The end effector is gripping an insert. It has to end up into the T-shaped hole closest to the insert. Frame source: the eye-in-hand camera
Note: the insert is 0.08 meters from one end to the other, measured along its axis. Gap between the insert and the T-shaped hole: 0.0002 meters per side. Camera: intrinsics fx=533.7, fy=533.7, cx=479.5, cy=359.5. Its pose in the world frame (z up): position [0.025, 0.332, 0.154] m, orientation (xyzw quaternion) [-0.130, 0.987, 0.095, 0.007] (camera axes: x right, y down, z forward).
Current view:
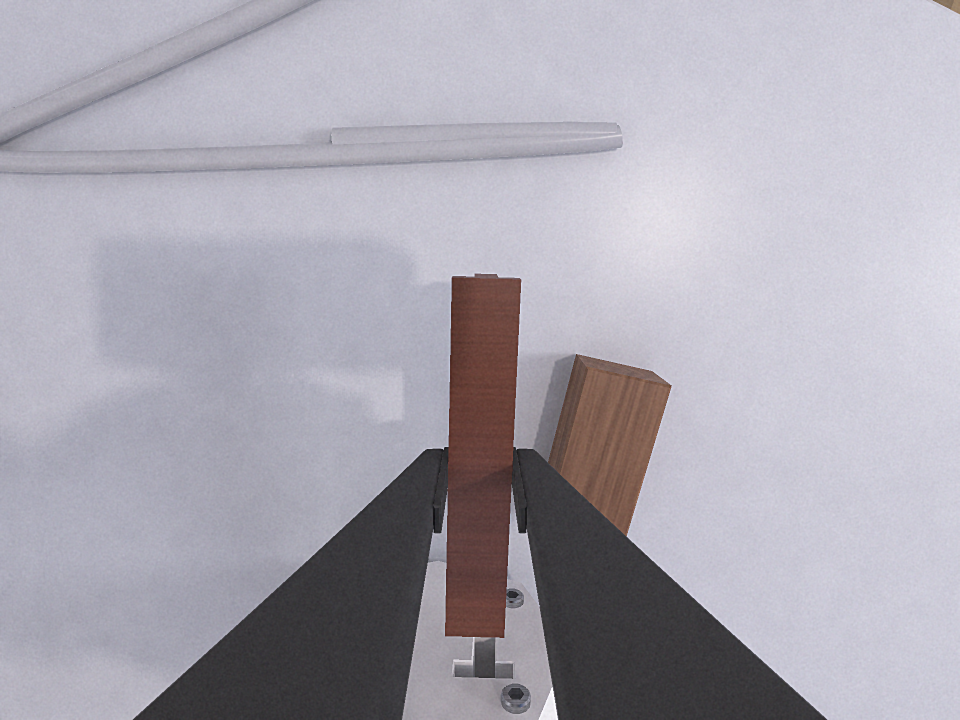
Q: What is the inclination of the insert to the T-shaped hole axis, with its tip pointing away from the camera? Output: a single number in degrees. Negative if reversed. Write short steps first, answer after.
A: Tip at x=474, y=616
50 mm back along its center line: x=481, y=415
If it were straight, that would be at x=474, y=413
The difference has a component of 2.4 px towards the camera
At about 1.32 px/mm, that's 2.4 / 1.32 = 1.8 mm
Its tail end leans asin(1.8 / 50) = 2° that way, so its tip points away from the camera
So: 2

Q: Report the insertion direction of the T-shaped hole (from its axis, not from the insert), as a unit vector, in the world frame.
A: [-0.26, 0.97, 0.00]

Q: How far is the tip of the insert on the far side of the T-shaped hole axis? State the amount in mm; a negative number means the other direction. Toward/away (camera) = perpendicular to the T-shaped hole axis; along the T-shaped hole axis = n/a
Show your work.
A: Tip at x=474, y=616, T-shaped hole at x=484, y=654
Gap along the axis ≈ 9.2 mm
Pushed straight in, it lands at x=475, y=650
Its miss has a component of 3.9 px away from the camera
Scale that way ≈ 3.03 px/mm
Offset = 3.9 / 3.03 = 1.3 mm
So: 1.3

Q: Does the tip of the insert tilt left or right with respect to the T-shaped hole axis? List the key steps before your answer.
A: Tip at x=474, y=616
50 mm back along its center line: x=481, y=415
If it were straight, that would be at x=474, y=413
The difference has a component of 7.0 px right
At about 4.59 px/mm, that's 7.0 / 4.59 = 1.5 mm
Its tail end leans asin(1.5 / 50) = 2° that way, so its tip points left
So: left

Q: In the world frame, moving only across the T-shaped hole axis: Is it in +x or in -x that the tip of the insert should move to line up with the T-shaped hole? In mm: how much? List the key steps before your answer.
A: Move right ≈ 2.2 mm, along [-0.97, -0.25, -0.04]
Move away from the camera ≈ -1.3 mm, along [0.04, 0.01, -1.00]
x: 2.2 × -0.97 + -1.3 × 0.04 = -2.2 mm
So: -x, 2.2 mm

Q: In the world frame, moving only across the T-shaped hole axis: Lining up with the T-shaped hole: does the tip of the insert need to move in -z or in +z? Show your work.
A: Move right ≈ 2.2 mm, along [-0.97, -0.25, -0.04]
Move away from the camera ≈ -1.3 mm, along [0.04, 0.01, -1.00]
z: 2.2 × -0.04 + -1.3 × -1.0 = 1.2 mm
So: +z

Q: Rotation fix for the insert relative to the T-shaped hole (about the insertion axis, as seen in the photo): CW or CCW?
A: CW

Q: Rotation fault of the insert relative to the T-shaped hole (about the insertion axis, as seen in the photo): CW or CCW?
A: CCW

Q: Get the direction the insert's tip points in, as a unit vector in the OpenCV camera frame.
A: [-0.03, 0.97, 0.22]

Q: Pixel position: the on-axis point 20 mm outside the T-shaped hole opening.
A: x=484, y=578
